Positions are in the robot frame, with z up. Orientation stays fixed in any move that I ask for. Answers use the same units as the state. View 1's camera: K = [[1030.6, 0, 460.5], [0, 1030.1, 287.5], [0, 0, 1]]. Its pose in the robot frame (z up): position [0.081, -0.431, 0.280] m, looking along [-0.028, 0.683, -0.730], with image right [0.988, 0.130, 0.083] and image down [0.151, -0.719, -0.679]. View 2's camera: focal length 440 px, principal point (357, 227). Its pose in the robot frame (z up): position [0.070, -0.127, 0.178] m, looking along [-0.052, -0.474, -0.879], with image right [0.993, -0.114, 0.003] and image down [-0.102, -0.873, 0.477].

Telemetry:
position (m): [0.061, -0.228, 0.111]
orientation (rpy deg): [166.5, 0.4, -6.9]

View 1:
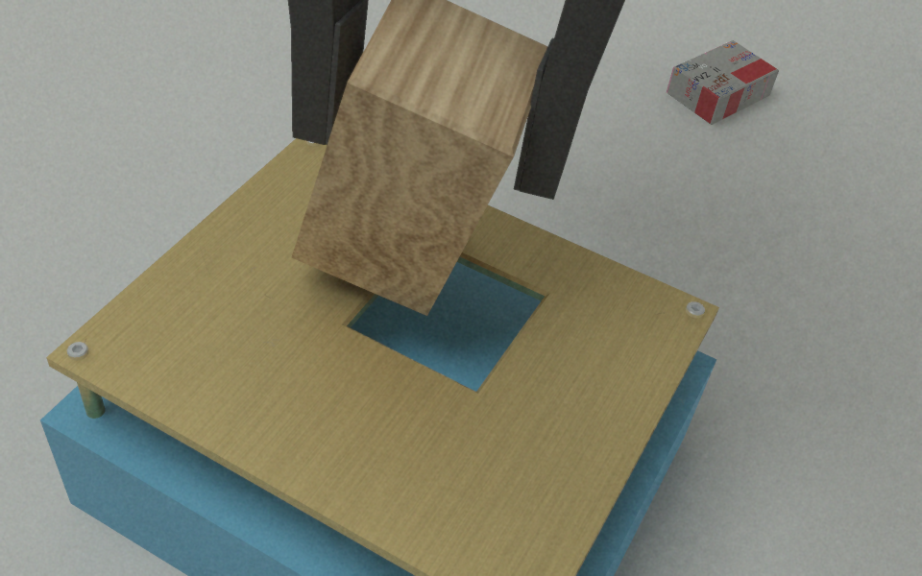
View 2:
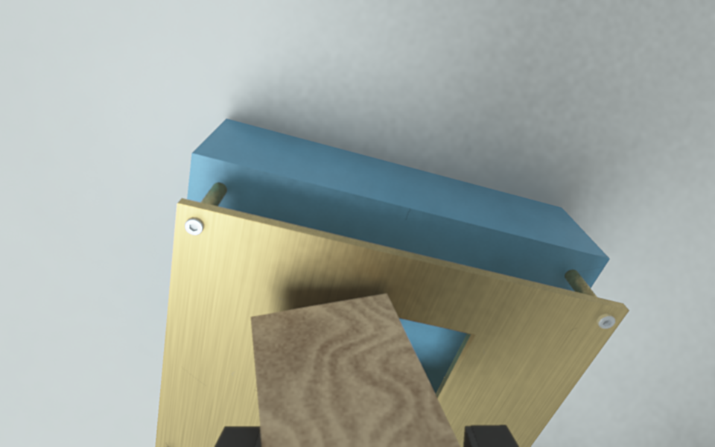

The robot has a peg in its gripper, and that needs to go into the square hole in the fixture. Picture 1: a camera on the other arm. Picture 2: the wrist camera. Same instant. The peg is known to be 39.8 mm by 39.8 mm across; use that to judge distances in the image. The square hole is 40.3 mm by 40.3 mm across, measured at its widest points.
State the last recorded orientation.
[166.5, 0.4, -6.9]
